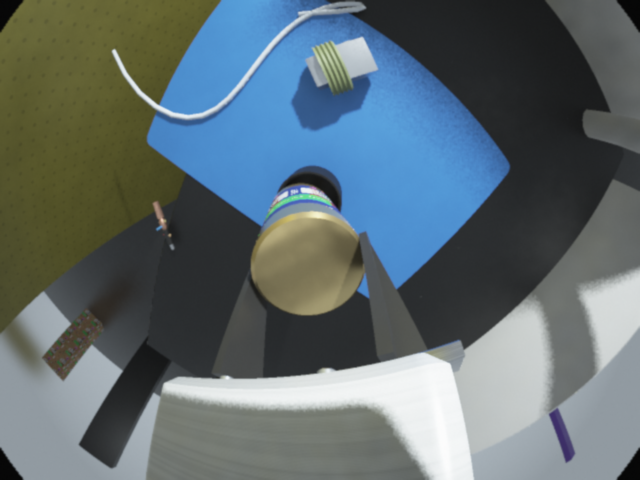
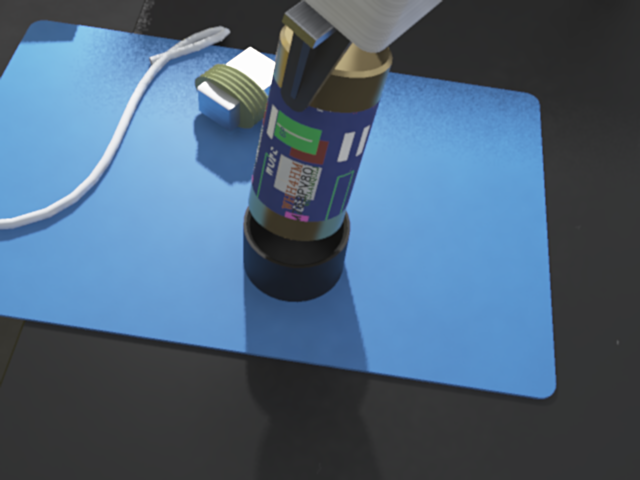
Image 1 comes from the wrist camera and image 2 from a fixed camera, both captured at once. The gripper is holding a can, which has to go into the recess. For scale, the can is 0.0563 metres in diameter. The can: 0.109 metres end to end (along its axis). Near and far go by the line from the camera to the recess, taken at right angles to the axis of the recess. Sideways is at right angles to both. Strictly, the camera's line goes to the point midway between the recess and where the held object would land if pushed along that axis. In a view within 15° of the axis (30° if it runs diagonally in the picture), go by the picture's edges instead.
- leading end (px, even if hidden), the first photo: (300, 214)
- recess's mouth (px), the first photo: (308, 204)
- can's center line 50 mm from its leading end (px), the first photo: (303, 231)
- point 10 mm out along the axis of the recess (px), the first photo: (306, 207)
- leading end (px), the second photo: (295, 209)
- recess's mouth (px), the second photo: (297, 223)
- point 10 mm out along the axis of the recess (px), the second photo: (298, 213)
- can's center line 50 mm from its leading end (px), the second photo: (313, 140)
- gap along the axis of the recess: 19.2 mm
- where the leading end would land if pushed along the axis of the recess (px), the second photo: (293, 229)
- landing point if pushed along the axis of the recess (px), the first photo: (304, 207)

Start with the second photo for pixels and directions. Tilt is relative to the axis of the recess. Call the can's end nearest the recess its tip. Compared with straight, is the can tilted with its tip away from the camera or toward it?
It's tilted with its tip toward the camera.

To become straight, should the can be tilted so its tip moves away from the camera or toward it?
It should be tilted so its tip moves away from the camera.

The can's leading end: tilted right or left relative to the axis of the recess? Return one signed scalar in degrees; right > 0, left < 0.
-7

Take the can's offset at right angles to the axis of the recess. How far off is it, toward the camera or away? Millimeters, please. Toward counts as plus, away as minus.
+4.8 mm
